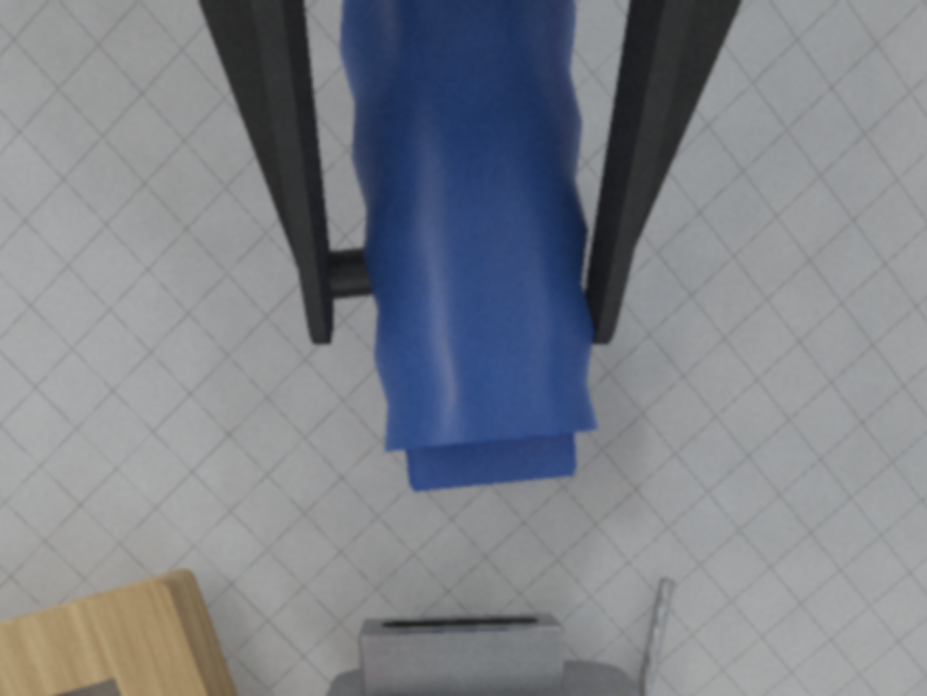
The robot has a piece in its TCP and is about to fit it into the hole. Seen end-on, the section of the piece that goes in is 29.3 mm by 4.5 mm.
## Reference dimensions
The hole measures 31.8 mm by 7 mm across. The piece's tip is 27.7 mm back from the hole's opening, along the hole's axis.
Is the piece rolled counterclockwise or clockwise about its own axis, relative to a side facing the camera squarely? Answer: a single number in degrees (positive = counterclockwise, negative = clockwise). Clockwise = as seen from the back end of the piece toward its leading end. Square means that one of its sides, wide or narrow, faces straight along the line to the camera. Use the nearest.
4
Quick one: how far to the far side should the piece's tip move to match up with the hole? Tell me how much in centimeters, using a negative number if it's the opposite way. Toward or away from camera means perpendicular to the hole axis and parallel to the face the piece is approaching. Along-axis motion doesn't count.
1.61
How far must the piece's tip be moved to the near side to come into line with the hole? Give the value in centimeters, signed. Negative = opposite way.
-1.61
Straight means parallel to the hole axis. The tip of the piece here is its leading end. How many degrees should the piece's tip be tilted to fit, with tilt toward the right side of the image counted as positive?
-4°
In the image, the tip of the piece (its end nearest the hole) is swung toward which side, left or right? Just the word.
right
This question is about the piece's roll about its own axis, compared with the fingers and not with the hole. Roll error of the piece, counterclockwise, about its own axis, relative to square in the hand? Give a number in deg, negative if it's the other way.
0
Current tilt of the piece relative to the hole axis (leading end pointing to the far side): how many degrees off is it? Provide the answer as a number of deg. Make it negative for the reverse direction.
1
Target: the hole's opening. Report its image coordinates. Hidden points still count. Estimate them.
(459, 622)
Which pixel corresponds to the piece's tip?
(493, 483)
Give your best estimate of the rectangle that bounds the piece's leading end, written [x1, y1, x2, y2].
[415, 475, 573, 492]
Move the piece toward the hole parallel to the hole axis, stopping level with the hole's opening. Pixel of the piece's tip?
(494, 639)
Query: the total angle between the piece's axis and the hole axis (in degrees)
4
